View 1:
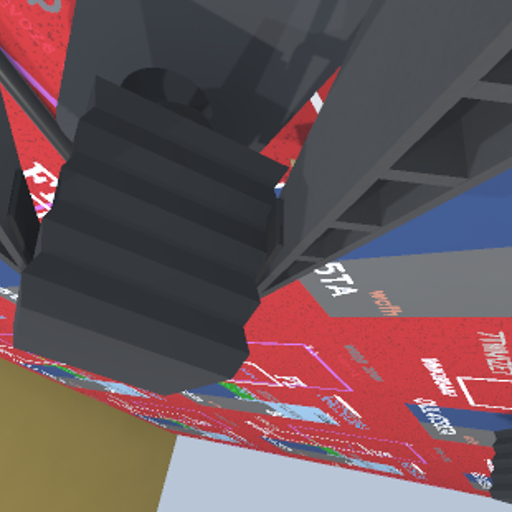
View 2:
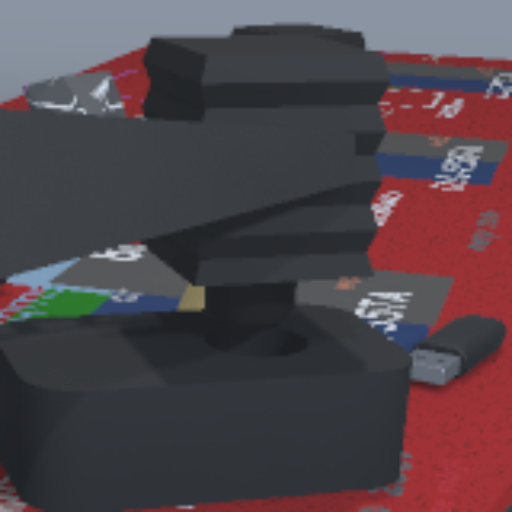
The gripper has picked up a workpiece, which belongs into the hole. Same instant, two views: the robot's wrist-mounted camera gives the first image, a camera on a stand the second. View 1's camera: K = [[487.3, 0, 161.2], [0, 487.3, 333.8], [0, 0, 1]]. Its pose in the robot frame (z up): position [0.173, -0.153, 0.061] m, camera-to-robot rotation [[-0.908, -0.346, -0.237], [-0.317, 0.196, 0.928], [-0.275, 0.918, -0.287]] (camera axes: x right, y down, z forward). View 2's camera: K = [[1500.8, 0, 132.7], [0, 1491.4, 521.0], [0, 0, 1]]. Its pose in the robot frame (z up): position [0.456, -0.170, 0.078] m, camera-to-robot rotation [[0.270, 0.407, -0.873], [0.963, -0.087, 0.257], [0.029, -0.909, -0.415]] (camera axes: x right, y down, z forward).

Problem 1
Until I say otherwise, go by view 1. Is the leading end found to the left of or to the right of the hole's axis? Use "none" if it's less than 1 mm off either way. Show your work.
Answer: Leading end at (177, 133), hole at (165, 108)
Gap along the axis ≈ 5.0 mm
Pushed straight in, it lands at (182, 116)
Its miss has a component of 19.0 px to the right
Scale that way ≈ 4.31 px/mm
Offset = 19.0 / 4.31 = 4.4 mm
Final answer: right
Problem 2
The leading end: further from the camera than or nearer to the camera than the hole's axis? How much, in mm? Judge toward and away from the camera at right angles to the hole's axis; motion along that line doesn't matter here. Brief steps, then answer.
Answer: View 1: leading end at (177, 133), hole at (165, 108)
View 2: leading end at (249, 312), hole at (256, 340)
Let g be the gap along the axis, d the offset away from view 1's camera, and s the offset to the right in view 1
s ≈ 4.4 mm
In view 1 it looks 3.9 mm out along the axis: 0.76 g + 0.65 d - 0.01 s = 3.9
In view 2 it looks -1.9 mm across the axis (right is positive): 0.88 d - 0.47 s = -1.9
Solving: g = 5.0 mm, d = 0.2 mm
Final answer: further, 0.2 mm
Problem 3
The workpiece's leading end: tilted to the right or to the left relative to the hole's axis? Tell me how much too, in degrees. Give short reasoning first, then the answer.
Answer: Leading end at (177, 133)
50 mm back along its center line: (117, 332)
If it were straight, that would be at (111, 330)
The difference has a component of 6.1 px to the right
At about 4.96 px/mm, that's 6.1 / 4.96 = 1.2 mm
Its tail end leans asin(1.2 / 50) = 1° that way, so its leading end points to the left
Final answer: left, 1 degree
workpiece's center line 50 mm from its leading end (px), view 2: (261, 76)
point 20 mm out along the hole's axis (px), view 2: (262, 250)
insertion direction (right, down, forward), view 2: [-0.03, 0.91, 0.42]
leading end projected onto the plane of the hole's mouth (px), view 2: (248, 334)
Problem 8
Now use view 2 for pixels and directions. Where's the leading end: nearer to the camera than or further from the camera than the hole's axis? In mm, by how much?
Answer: further, 4.0 mm
